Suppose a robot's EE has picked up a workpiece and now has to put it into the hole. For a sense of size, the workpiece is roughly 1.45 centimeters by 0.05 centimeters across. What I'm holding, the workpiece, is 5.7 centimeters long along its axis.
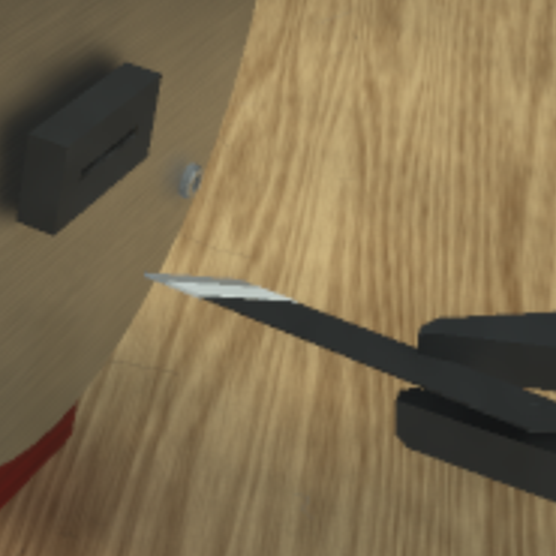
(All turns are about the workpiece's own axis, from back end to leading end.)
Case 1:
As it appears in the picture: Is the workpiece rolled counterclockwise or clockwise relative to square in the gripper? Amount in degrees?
clockwise, 25°
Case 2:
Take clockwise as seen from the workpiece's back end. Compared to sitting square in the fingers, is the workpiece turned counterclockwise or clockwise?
clockwise
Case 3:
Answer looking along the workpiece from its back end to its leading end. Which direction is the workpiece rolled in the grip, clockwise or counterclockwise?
clockwise
